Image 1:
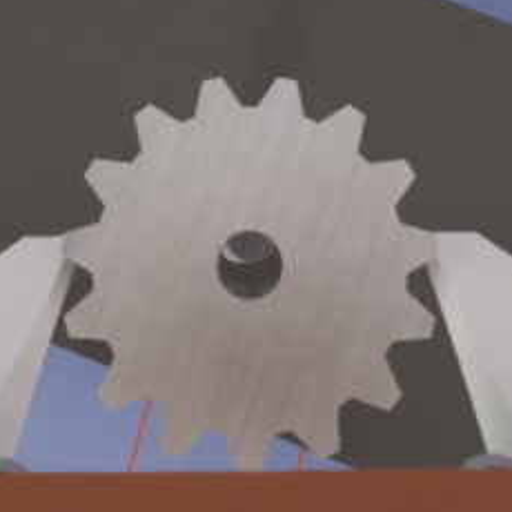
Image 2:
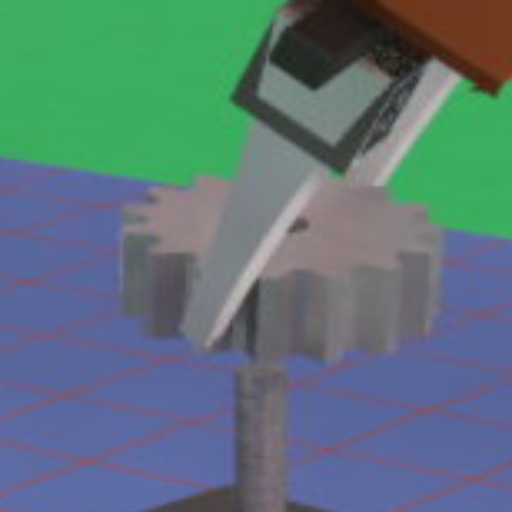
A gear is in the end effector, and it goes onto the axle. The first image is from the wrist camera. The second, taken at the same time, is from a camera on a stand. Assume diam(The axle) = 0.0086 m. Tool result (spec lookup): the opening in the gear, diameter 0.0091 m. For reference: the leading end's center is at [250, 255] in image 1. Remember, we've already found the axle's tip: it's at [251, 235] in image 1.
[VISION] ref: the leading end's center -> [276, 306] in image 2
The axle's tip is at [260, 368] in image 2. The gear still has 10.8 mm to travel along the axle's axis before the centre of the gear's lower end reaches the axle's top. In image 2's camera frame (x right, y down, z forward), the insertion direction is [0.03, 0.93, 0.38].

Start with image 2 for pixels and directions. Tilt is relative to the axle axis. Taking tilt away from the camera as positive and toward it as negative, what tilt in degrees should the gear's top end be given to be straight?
+6°

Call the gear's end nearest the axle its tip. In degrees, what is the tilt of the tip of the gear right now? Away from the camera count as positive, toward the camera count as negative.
+6°

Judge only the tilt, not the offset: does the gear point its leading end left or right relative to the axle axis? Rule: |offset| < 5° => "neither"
neither

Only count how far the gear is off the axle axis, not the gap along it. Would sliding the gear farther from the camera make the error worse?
No

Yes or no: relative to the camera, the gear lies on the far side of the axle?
No
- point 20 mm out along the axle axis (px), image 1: [260, 231]
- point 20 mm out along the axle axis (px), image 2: [259, 248]
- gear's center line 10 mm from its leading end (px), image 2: [280, 248]
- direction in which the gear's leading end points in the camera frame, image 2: [-0.02, 0.88, 0.47]
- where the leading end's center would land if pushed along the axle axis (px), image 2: [276, 372]
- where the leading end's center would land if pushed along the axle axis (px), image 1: [246, 256]

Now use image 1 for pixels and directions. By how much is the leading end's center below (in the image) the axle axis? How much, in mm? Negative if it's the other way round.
+3.3

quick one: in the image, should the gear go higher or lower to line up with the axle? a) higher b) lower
a

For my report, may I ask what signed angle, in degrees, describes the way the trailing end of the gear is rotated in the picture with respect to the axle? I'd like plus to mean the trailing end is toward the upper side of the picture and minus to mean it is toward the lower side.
-5°

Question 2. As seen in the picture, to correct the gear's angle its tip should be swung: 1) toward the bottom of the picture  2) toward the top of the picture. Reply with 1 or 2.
1

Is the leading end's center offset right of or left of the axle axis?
left

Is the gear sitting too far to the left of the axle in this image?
Yes
